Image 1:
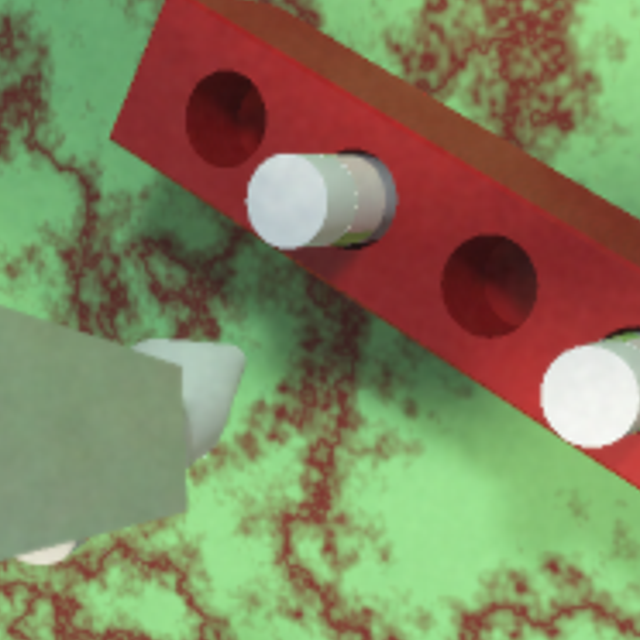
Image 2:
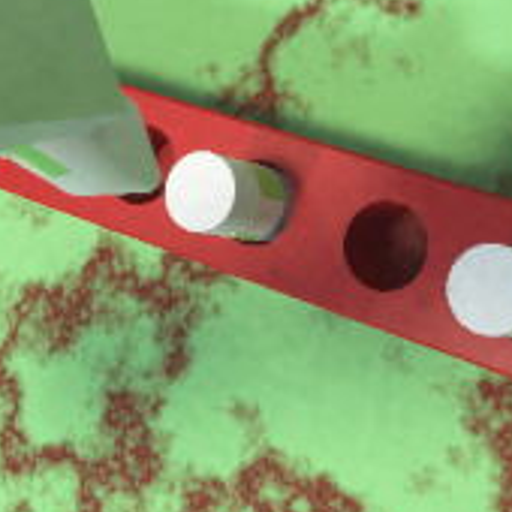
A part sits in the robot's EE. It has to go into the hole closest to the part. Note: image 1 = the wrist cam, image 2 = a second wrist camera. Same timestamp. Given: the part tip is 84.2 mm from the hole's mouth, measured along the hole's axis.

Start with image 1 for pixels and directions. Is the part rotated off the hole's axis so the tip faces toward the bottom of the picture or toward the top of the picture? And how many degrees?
14° up

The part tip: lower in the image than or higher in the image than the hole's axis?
lower

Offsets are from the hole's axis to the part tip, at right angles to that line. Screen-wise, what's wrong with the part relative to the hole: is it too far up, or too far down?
It's too far down on the screen.
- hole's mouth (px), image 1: (488,286)
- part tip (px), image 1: (233,358)
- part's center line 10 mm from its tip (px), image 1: (189,387)
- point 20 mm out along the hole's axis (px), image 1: (440,293)
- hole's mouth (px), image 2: (385,245)
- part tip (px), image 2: (149,179)
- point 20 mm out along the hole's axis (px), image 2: (343,238)
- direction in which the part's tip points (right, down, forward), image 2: [0.50, 0.40, 0.77]
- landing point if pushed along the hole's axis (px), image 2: (377,225)
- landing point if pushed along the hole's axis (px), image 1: (492,310)
